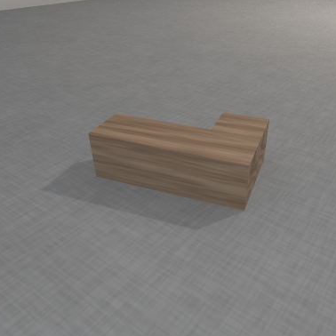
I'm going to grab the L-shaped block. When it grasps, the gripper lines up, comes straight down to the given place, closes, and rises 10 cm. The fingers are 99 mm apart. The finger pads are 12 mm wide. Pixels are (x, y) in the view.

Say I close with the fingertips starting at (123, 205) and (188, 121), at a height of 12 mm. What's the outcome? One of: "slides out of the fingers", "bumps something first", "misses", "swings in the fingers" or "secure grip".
secure grip
